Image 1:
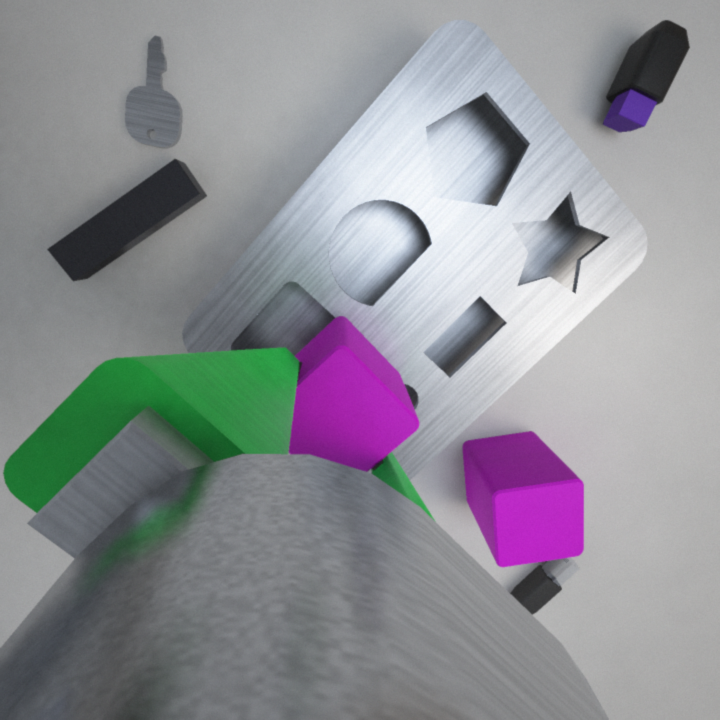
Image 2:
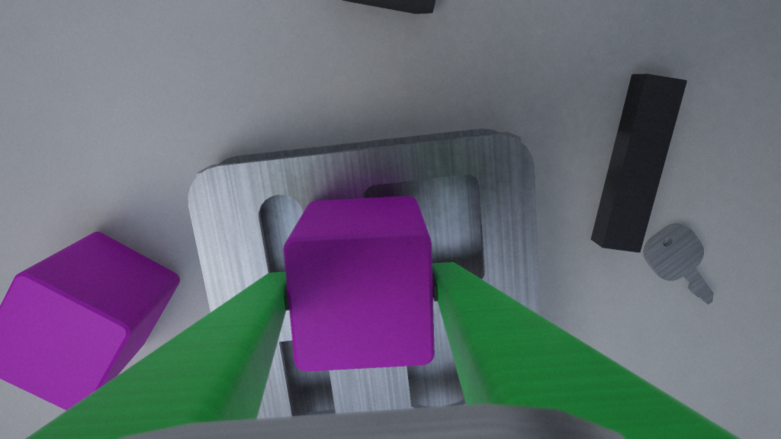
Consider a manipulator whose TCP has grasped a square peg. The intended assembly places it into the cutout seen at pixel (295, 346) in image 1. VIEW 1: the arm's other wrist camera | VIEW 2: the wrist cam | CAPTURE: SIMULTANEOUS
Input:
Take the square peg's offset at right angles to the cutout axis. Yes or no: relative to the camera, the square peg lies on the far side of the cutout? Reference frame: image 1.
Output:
Yes

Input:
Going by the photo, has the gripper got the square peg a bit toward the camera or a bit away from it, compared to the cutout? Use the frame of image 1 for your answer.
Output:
A bit away from the camera, 9.5 mm.

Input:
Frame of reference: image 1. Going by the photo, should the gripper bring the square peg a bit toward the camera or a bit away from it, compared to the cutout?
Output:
A bit toward the camera, 9.5 mm.

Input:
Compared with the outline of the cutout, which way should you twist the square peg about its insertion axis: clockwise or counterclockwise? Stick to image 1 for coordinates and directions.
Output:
Twist it counterclockwise.

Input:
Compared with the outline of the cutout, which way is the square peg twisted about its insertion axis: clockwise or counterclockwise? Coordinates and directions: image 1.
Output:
It's twisted clockwise.

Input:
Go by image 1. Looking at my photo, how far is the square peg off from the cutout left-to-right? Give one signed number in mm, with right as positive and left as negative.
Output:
+20.6 mm
